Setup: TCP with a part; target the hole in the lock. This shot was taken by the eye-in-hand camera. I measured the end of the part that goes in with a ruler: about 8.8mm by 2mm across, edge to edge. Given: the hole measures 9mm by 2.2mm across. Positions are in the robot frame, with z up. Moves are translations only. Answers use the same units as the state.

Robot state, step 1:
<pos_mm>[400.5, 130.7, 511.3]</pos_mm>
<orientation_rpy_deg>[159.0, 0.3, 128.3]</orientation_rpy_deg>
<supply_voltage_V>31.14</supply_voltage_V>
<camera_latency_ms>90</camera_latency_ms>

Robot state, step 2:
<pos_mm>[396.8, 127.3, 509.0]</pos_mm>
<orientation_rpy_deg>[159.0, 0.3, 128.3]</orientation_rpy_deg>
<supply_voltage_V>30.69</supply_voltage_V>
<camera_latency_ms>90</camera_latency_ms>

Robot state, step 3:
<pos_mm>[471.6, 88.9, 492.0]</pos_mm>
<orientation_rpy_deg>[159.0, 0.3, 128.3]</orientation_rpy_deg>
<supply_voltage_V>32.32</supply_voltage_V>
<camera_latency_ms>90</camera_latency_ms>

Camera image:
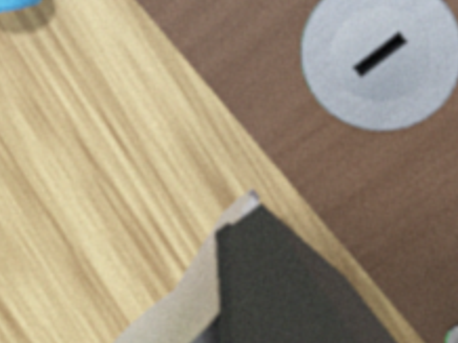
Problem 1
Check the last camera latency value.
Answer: 90 ms
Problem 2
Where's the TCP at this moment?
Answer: [471.6, 88.9, 492.0]
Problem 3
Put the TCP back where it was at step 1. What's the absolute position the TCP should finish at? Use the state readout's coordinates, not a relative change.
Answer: [400.5, 130.7, 511.3]
